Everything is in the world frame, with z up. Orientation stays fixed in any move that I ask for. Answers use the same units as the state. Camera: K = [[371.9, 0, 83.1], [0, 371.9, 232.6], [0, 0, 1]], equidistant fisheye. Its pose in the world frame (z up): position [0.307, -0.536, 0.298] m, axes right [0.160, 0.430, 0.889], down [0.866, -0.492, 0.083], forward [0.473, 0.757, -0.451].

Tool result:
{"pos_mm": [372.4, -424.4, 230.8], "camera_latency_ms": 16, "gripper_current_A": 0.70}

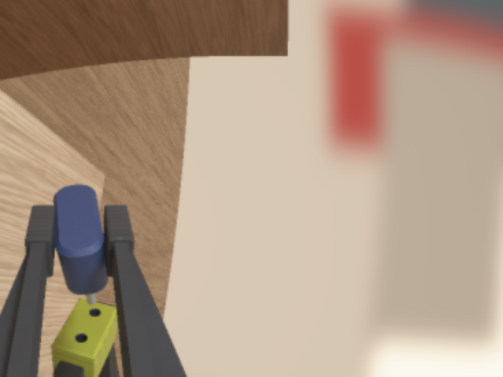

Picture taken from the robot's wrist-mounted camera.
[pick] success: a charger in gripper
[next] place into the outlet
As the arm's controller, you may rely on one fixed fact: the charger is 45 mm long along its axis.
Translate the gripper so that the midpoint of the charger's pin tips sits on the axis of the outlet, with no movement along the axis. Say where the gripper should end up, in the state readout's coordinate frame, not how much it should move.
[372.4, -424.7, 230.7]
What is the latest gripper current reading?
0.70 A
